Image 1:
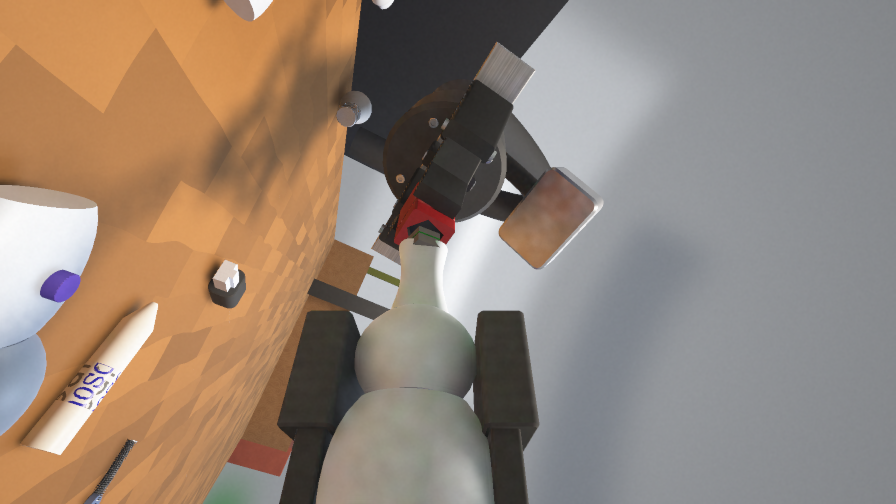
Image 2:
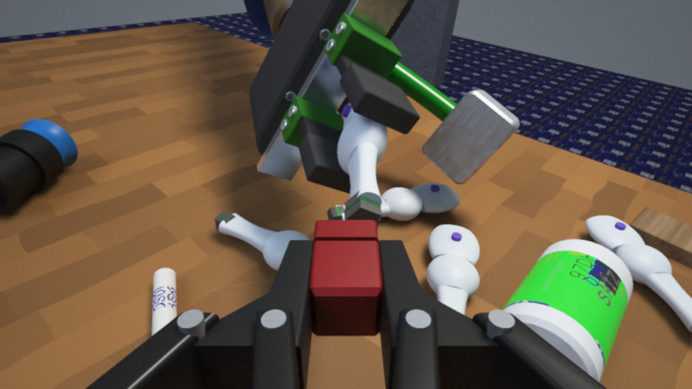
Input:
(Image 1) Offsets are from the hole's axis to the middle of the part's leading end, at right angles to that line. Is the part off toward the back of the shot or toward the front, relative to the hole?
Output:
Toward the front

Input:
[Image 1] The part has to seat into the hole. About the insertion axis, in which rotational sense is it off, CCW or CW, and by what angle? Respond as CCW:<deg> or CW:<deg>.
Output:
CCW:25

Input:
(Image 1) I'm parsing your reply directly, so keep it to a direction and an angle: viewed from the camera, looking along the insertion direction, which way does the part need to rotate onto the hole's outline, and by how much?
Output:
clockwise 25°
